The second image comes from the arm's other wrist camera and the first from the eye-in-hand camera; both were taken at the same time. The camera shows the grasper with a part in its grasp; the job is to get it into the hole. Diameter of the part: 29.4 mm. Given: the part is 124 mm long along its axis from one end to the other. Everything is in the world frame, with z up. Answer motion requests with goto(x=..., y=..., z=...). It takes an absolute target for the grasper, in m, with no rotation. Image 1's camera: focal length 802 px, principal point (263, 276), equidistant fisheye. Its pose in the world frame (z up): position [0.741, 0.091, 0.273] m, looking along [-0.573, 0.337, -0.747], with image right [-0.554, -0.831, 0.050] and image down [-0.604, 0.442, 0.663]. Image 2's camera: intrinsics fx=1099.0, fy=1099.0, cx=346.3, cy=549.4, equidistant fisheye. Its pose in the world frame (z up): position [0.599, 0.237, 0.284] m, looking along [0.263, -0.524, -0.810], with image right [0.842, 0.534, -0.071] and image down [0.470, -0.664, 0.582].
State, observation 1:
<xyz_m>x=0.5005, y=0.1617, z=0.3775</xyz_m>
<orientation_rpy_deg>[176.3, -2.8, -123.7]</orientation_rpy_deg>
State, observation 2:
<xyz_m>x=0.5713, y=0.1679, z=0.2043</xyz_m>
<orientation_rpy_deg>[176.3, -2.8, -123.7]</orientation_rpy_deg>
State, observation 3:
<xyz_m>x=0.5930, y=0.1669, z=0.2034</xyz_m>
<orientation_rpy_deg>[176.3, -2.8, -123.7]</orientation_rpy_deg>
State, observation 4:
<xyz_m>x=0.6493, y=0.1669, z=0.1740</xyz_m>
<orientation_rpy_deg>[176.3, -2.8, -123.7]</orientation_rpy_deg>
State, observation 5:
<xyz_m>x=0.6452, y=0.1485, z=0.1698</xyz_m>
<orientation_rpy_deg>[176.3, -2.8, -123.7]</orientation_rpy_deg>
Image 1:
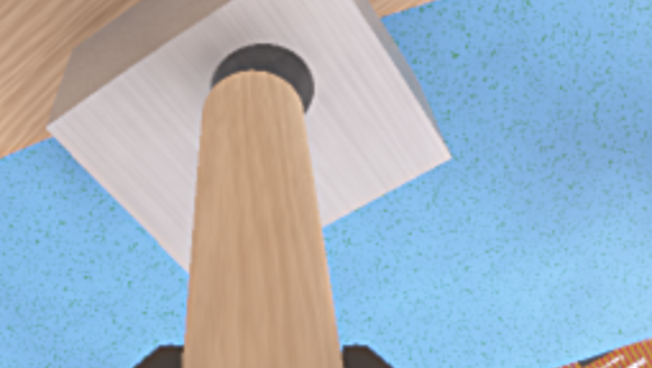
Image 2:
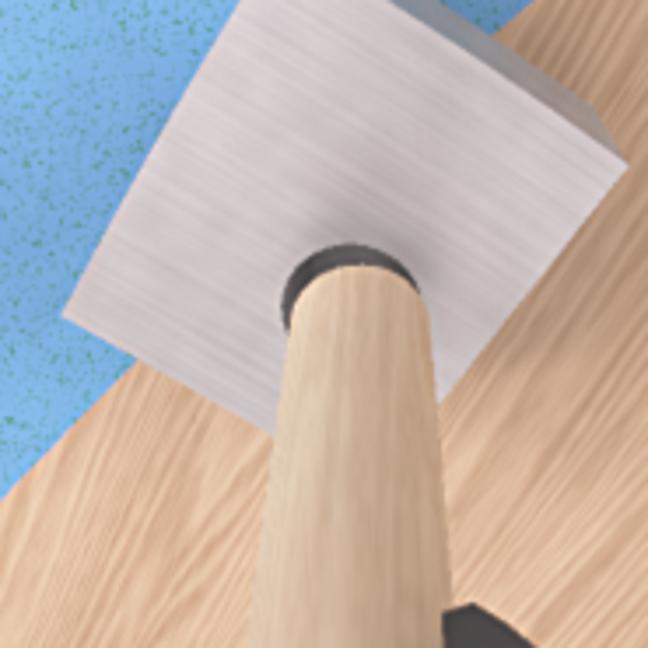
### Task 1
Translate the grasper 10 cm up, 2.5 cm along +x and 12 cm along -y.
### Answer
goto(x=0.6702, y=0.0285, z=0.2698)
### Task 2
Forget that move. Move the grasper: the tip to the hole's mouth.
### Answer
goto(x=0.6440, y=0.1451, z=0.1552)
